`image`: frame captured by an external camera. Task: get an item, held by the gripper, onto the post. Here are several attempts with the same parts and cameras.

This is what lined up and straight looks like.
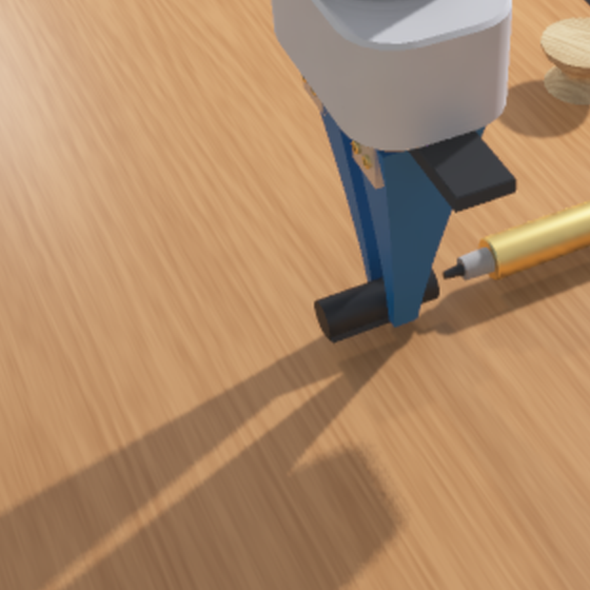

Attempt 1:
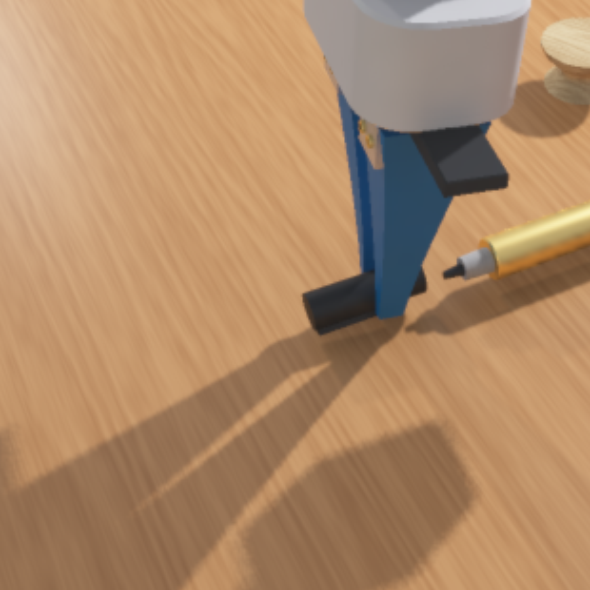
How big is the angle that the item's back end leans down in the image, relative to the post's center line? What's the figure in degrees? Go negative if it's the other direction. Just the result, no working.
-1
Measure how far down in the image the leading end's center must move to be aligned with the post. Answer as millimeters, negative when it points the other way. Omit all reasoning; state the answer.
+3.8
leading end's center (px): [419, 273]
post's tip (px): [444, 275]
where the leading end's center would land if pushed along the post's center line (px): [438, 267]

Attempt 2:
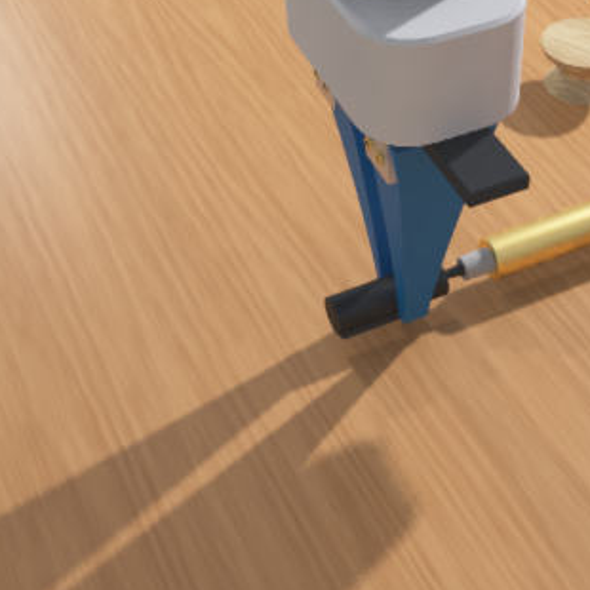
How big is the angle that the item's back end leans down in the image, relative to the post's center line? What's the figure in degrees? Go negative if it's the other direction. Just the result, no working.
0
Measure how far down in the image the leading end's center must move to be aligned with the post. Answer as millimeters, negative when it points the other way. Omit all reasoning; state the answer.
+0.1
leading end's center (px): [440, 276]
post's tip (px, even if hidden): [444, 275]
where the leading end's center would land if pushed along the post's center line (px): [443, 275]

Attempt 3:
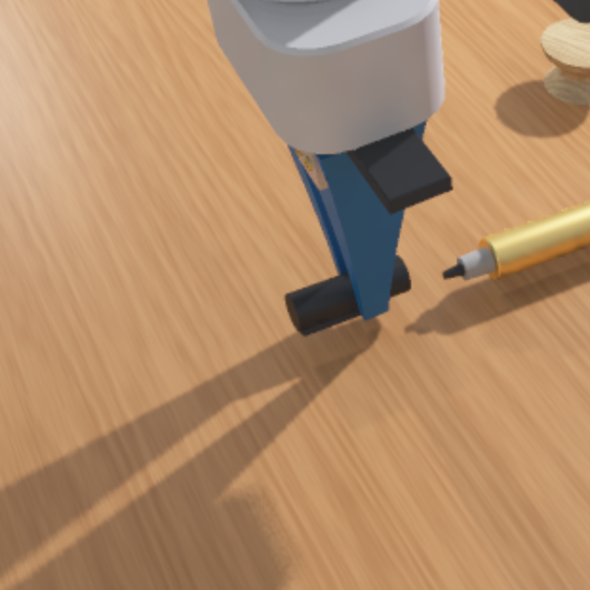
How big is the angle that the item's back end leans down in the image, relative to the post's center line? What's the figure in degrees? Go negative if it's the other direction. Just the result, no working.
0
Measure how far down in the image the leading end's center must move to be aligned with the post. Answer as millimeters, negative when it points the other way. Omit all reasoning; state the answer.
+6.4
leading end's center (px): [402, 272]
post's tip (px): [444, 275]
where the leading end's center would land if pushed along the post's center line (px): [436, 260]
